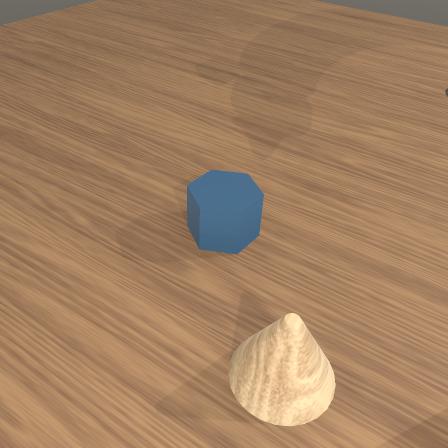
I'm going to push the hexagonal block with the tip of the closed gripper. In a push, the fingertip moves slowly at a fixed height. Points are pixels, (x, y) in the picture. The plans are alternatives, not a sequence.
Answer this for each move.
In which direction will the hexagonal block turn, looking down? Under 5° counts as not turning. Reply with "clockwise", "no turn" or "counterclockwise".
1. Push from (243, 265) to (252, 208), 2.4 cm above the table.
counterclockwise
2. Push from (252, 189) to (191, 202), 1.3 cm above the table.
counterclockwise
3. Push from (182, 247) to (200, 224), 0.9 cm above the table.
clockwise
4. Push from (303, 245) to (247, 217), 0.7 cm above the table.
counterclockwise
